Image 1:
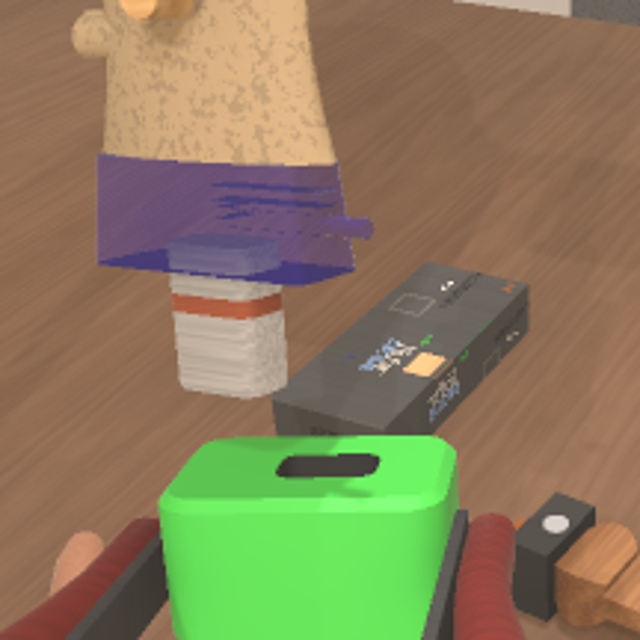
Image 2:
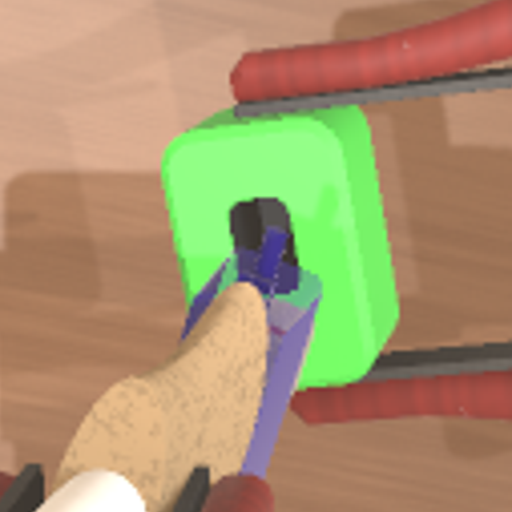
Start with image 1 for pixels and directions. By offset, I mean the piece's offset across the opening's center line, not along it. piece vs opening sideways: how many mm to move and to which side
10 mm, right
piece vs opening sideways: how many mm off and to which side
10 mm, left
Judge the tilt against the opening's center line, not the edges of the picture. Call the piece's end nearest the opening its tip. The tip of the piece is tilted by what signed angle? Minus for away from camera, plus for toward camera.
+2.0°
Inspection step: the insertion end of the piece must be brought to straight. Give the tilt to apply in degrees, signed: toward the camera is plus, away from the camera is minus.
-2.0°
